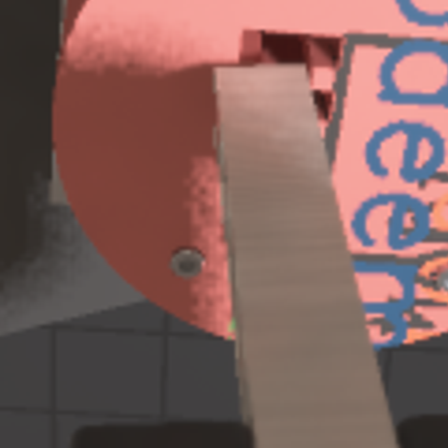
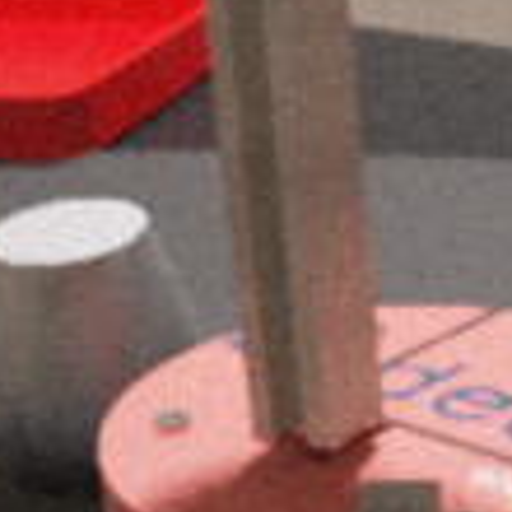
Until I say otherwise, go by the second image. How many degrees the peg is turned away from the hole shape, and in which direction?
6° counterclockwise
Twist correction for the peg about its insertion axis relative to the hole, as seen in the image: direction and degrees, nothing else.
clockwise 6°
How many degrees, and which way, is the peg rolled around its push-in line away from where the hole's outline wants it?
6° counterclockwise.
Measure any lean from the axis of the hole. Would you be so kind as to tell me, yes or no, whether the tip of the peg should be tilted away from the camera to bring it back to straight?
Yes
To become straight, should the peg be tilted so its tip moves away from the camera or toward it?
It should be tilted so its tip moves away from the camera.
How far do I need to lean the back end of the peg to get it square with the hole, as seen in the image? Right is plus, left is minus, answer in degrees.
3°
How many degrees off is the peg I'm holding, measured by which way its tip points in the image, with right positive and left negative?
3°
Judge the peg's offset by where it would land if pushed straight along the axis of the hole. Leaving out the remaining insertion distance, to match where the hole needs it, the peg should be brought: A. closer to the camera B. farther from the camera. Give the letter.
B
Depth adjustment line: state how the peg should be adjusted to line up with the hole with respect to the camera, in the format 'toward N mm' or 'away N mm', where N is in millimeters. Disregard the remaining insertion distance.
away 4 mm
